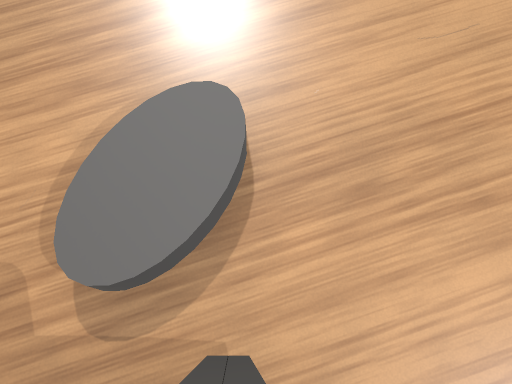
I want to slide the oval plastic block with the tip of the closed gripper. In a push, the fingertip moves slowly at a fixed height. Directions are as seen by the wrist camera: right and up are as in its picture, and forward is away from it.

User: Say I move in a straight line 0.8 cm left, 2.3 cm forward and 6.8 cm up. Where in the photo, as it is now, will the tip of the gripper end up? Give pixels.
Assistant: [208, 141]

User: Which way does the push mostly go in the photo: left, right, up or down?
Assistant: up

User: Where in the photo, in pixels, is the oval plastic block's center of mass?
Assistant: [158, 183]

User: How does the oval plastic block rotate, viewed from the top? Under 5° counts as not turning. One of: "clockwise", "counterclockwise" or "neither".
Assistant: counterclockwise
